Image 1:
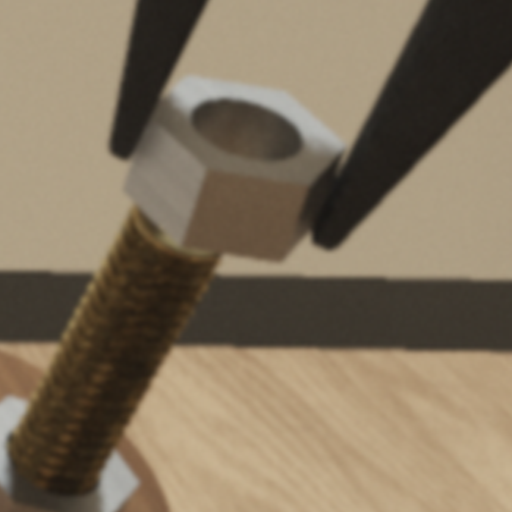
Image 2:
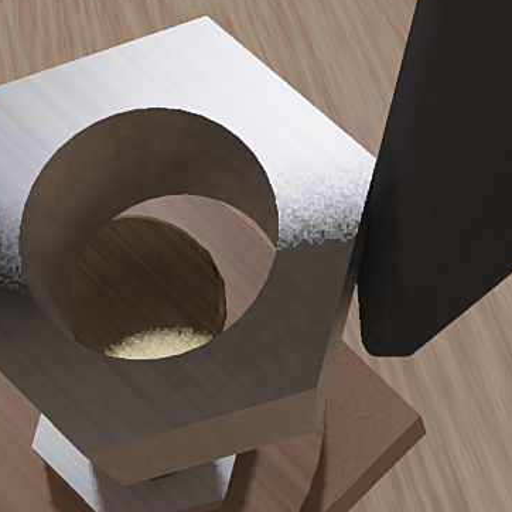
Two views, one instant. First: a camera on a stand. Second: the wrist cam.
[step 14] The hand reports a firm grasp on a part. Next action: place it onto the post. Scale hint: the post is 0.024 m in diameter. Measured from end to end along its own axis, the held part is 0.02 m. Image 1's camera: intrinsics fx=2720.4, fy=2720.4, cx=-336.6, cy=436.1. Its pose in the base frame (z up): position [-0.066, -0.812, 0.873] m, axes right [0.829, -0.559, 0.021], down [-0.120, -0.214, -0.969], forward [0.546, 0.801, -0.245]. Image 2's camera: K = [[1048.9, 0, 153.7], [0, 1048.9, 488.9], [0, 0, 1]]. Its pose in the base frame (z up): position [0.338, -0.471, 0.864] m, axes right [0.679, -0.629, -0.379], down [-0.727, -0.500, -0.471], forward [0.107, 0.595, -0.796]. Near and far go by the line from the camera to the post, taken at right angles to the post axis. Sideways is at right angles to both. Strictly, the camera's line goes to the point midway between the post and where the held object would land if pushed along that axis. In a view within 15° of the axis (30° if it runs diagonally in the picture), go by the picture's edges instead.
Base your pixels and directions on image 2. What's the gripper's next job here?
Tilt the part's back end 9 degrees to the right, pivoting on its leading end. Move the part 0.5 cm to the left and 0.2 cm further from the camera. Then guide it straight on.

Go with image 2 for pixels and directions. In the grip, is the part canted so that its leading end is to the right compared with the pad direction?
yes
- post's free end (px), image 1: [182, 222]
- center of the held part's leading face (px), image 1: [220, 207]
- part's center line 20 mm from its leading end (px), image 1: [246, 130]
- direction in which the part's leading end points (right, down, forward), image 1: [-0.16, 0.77, 0.61]
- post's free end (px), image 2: [130, 303]
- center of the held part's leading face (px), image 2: [176, 299]
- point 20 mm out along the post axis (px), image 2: [124, 246]
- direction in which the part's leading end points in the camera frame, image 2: [0.16, 0.14, 0.98]
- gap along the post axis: 0.9 cm
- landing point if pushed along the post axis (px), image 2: [175, 320]
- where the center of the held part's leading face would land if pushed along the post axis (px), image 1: [203, 237]

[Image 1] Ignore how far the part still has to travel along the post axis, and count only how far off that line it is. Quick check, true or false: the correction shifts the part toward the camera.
False

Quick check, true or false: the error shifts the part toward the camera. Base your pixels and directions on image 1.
True

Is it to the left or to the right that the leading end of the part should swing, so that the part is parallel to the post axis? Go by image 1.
left

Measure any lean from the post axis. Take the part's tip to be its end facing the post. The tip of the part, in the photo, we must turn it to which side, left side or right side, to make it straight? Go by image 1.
left

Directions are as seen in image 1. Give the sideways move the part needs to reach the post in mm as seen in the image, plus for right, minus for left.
-6 mm

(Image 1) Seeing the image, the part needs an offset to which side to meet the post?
The left
